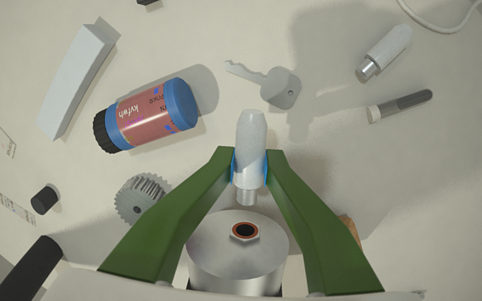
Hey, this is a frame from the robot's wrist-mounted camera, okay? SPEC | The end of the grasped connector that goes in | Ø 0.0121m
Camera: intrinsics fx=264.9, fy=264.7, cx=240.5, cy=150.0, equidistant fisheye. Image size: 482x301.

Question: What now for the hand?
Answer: Shift the grasped connector 4.2 mm away from the viewer. Then slide it straight in.
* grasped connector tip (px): (246, 202)
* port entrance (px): (245, 230)
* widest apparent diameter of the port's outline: 19 px
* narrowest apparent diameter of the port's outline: 12 px
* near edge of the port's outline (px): (244, 236)
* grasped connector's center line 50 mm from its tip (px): (252, 121)

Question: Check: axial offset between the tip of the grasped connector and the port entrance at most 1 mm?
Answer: no
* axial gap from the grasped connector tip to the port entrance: 25.7 mm
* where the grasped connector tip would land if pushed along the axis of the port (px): (244, 234)
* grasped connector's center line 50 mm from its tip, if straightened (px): (252, 121)
